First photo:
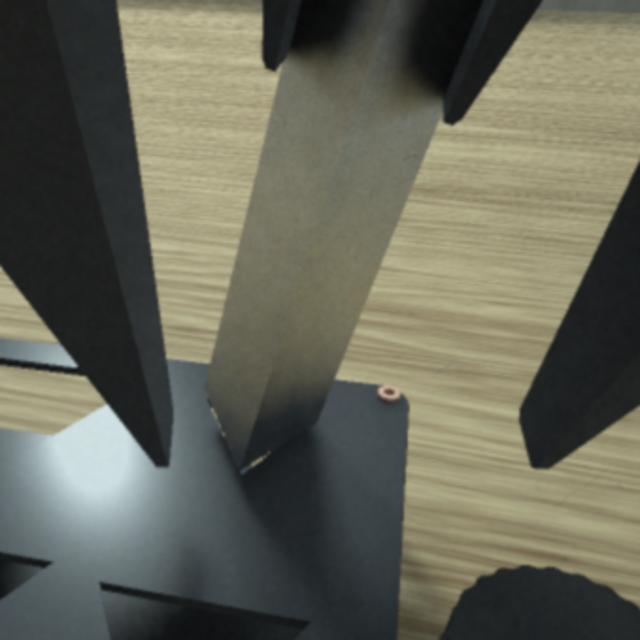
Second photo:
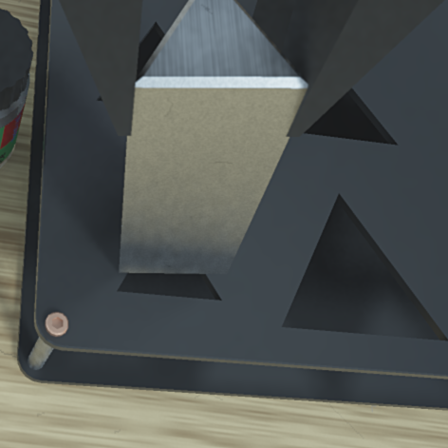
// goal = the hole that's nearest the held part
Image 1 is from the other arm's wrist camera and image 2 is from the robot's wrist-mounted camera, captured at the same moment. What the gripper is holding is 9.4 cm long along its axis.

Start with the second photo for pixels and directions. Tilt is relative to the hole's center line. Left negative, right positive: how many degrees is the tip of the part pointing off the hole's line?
13°

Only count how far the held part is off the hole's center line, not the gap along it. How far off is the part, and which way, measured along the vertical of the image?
4.8 mm toward the top

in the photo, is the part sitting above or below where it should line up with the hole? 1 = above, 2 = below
1

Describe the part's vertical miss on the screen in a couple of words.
Too far up

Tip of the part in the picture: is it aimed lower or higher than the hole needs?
higher
